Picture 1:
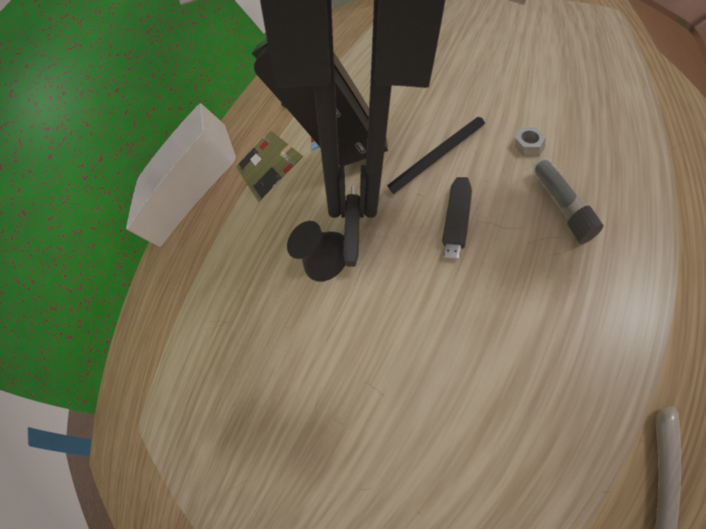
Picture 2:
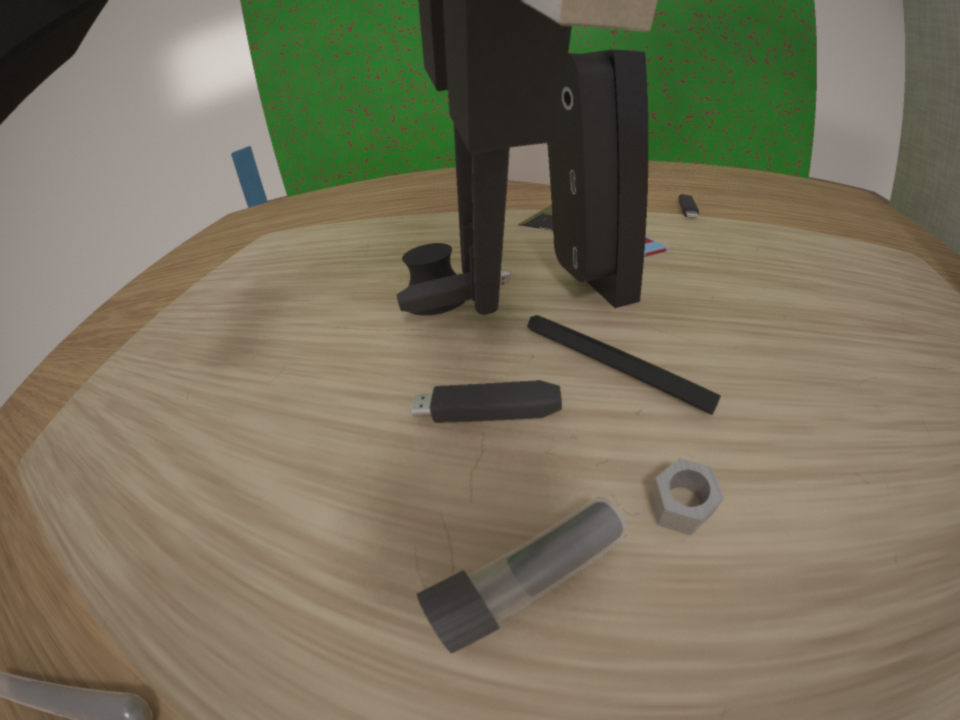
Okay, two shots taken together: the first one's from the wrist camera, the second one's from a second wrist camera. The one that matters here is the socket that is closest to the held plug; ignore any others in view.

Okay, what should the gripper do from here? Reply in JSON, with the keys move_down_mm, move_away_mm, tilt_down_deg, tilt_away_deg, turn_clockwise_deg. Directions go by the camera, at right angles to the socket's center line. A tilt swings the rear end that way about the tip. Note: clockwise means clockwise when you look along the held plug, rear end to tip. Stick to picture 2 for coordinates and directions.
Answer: {"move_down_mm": -1.8, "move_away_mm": -10.5, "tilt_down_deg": 1, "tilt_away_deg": -1, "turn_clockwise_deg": -27}
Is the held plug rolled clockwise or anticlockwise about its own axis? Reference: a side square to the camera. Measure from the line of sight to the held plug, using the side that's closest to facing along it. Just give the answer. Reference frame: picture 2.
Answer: anticlockwise
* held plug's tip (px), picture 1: (353, 190)
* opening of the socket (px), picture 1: (360, 148)
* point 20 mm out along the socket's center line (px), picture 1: (361, 171)
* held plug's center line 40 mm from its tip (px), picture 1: (351, 251)
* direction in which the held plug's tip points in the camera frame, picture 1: [0.02, -0.90, 0.43]
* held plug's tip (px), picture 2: (510, 276)
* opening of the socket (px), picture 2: (575, 258)
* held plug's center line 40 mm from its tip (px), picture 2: (415, 298)
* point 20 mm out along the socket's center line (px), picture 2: (529, 267)
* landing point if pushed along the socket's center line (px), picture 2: (566, 264)
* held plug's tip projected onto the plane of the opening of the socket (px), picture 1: (353, 159)
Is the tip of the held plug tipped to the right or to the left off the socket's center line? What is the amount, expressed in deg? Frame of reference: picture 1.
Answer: right, 1°
